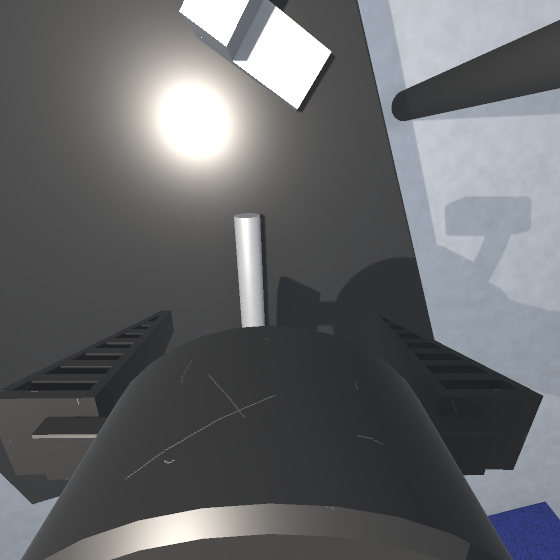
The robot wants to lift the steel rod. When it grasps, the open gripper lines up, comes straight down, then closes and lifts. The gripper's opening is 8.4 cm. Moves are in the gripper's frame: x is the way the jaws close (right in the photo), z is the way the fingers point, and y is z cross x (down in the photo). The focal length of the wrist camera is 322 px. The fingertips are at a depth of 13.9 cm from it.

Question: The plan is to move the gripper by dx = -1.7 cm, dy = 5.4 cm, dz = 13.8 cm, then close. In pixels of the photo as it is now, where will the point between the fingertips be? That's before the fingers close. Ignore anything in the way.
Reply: (251, 298)

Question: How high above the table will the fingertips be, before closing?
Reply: 2.6 cm

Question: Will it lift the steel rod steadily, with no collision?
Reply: No
